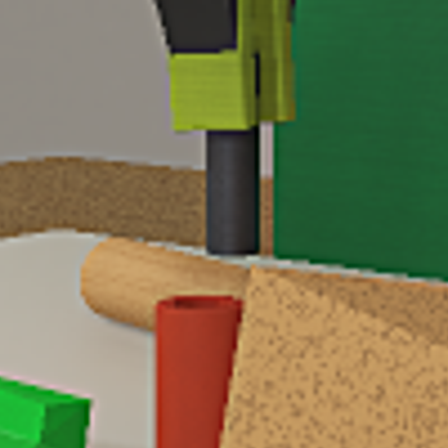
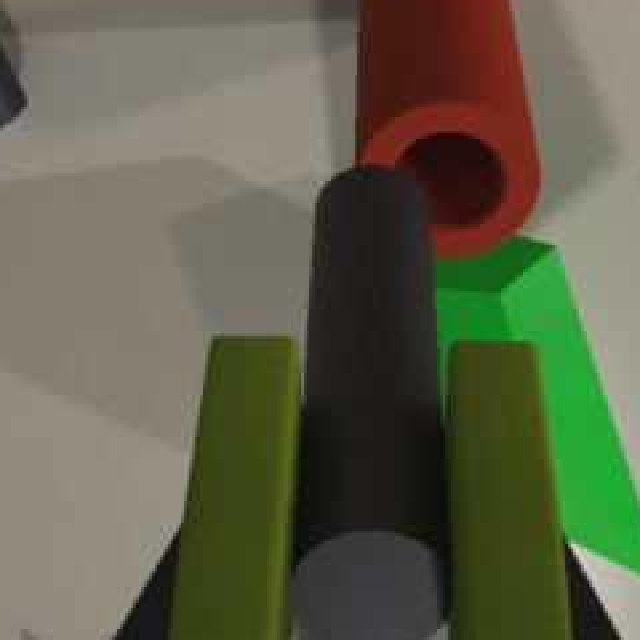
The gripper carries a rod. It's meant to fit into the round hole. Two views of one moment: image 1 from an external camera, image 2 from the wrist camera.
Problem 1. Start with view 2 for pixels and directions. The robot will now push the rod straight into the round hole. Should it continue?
Not yet. Move the rod 8 mm right and 4 mm away from the camera. Then push it straight in.
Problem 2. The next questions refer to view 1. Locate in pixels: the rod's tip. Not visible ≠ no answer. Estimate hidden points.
(232, 252)
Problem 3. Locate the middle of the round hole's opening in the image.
(202, 302)
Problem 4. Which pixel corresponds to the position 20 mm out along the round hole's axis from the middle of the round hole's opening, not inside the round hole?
(202, 214)
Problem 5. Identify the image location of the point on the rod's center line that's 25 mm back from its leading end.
(232, 142)
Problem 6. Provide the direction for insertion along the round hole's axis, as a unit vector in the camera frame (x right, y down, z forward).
[-0.01, 1.00, 0.08]
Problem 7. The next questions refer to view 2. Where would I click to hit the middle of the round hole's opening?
(447, 182)
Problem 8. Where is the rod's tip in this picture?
(372, 214)
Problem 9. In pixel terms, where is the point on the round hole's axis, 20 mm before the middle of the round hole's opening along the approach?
(457, 302)
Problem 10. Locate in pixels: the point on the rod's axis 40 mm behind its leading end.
(372, 532)
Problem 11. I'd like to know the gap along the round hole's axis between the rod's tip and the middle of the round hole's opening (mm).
10 mm
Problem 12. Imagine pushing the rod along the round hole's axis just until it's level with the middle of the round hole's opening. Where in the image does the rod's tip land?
(372, 156)
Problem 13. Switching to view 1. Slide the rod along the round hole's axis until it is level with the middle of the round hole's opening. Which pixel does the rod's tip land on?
(232, 297)
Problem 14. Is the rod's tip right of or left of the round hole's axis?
Right
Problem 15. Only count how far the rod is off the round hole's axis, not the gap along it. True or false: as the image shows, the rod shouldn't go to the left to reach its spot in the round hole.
False
